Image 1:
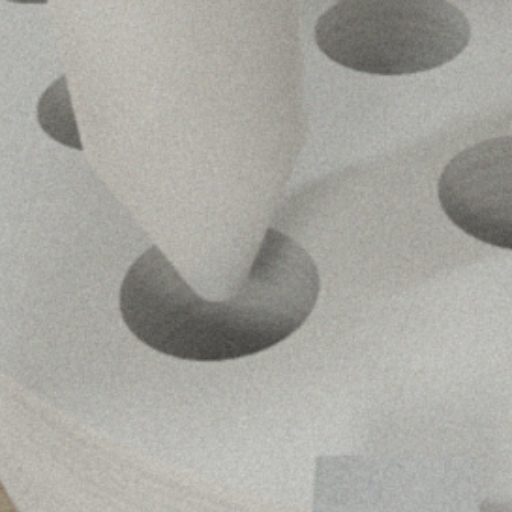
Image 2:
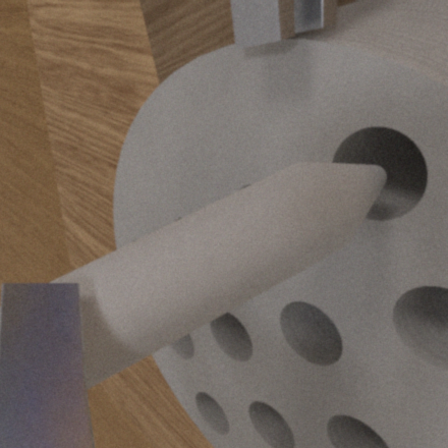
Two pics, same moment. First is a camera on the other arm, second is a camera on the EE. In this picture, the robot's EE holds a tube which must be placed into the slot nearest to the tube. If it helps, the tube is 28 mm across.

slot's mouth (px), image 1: x=219, y=287
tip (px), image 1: x=218, y=285
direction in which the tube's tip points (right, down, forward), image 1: [-0.01, 0.65, 0.76]
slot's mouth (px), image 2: x=375, y=175
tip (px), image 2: x=375, y=176
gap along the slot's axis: 0.3 mm
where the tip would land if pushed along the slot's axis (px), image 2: x=375, y=176
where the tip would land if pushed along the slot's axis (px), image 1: x=218, y=286
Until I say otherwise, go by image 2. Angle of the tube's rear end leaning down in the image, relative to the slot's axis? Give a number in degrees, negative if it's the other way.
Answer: +1.2
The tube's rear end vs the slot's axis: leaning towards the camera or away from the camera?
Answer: away
